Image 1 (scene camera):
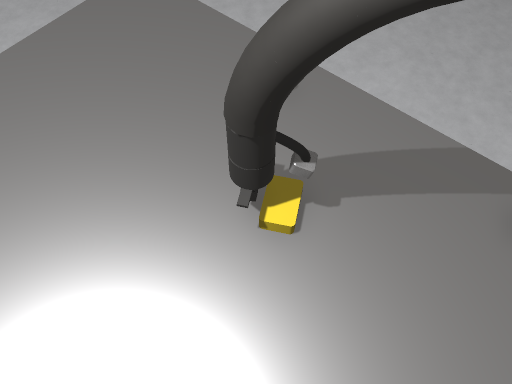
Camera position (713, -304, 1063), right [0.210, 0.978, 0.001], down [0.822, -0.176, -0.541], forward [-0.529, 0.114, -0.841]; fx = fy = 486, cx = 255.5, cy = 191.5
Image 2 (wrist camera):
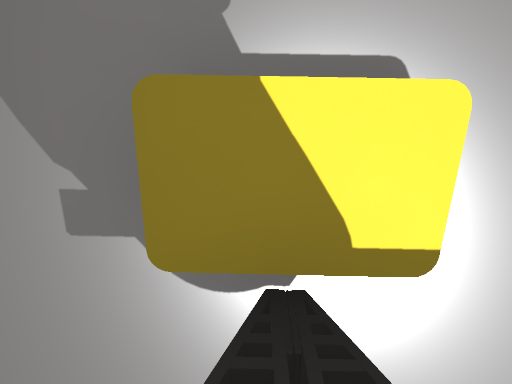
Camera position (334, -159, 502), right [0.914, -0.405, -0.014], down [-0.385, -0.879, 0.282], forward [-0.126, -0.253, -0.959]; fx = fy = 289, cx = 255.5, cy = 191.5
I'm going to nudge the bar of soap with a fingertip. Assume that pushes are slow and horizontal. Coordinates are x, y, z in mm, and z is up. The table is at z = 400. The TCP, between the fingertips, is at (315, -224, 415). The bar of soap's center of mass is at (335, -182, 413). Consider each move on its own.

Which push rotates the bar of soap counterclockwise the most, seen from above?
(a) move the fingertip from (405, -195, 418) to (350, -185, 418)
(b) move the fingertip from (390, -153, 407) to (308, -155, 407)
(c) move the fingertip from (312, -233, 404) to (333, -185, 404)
(b)

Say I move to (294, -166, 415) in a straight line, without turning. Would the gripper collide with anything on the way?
Yes.

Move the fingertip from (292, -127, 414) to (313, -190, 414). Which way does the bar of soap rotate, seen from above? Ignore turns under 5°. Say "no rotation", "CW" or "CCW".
CCW
